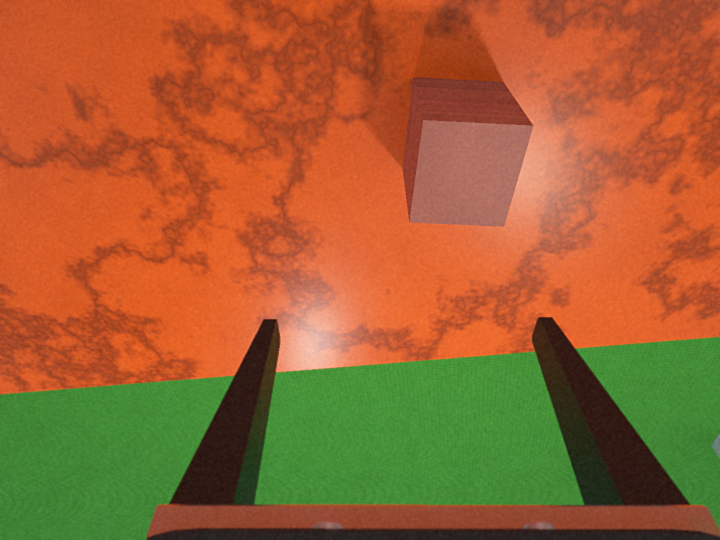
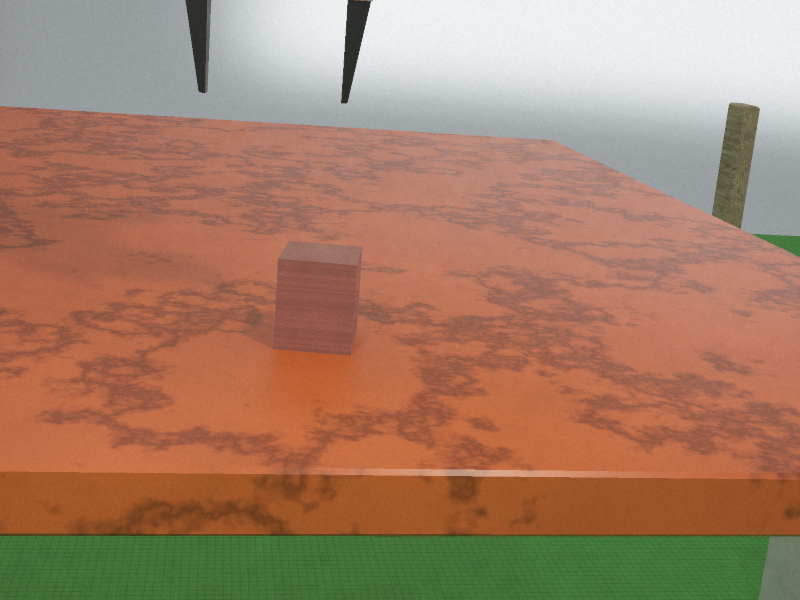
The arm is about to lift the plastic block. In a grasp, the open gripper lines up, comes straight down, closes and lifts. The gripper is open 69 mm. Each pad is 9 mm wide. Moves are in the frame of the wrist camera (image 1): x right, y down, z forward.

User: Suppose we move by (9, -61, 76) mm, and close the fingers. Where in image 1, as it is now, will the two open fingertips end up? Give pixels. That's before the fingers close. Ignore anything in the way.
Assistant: (330, 166) and (491, 164)

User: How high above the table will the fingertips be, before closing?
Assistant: 32 mm

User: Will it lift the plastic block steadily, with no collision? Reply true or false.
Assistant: false

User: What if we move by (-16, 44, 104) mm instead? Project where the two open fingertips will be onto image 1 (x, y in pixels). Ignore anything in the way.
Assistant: (282, 392) and (423, 391)

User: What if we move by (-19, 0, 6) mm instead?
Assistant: (217, 326) and (460, 324)

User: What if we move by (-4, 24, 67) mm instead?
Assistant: (296, 365) and (464, 365)

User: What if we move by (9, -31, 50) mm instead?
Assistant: (324, 229) and (508, 228)
